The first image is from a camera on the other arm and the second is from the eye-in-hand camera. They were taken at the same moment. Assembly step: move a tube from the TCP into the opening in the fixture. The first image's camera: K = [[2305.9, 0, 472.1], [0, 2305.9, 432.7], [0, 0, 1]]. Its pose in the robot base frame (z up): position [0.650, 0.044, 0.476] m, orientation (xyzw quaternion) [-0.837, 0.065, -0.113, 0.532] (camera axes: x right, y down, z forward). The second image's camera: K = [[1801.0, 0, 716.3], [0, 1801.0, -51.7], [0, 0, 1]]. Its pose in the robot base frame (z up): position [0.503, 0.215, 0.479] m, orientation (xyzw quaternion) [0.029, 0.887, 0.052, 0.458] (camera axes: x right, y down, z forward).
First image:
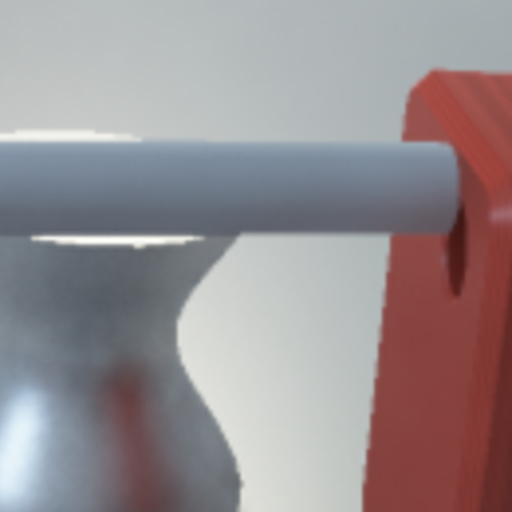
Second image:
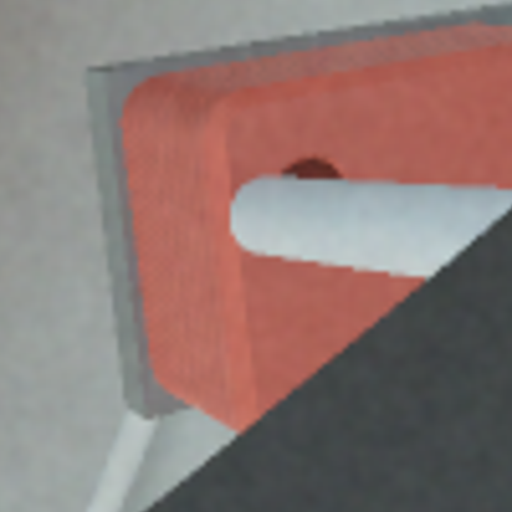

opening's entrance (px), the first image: (453, 249)
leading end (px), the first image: (445, 188)
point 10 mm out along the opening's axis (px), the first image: (355, 246)
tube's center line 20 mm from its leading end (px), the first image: (247, 188)
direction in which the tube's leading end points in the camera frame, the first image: [0.95, -0.03, 0.32]
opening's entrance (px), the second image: (312, 200)
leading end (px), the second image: (267, 215)
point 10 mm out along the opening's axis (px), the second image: (346, 210)
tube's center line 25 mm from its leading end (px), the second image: (355, 223)
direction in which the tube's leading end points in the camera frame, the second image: [-0.58, 0.08, 0.81]
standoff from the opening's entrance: 2 mm
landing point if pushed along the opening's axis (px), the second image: (262, 213)
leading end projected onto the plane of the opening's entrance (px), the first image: (460, 189)

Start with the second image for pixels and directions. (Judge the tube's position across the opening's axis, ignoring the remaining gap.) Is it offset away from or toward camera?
Toward

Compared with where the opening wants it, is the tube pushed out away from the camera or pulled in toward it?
Pulled in

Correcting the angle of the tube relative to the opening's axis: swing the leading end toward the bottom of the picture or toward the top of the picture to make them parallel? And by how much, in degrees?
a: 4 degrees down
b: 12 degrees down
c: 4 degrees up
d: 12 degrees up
c

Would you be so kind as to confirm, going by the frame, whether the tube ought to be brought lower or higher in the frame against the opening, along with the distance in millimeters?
Higher, 3 mm

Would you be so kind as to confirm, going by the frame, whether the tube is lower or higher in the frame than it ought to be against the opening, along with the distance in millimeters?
Lower, 3 mm

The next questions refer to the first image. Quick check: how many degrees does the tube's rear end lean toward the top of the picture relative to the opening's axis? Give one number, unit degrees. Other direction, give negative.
-2

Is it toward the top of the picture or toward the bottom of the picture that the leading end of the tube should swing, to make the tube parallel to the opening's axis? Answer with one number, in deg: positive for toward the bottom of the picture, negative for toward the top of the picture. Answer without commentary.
2
